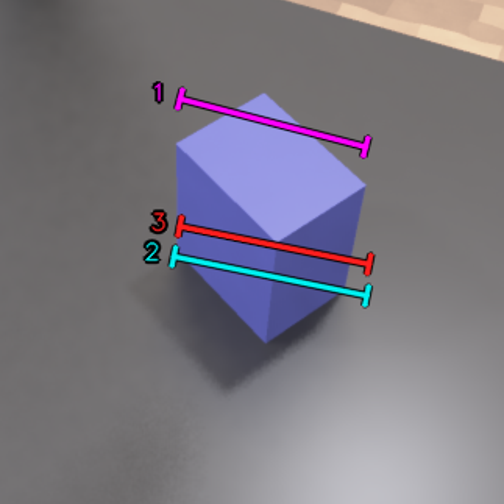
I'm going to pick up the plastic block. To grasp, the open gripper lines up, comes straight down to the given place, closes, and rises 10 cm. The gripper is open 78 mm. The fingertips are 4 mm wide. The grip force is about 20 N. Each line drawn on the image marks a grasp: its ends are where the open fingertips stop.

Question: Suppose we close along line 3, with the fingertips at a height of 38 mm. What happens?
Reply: It slips out as the fingers close.
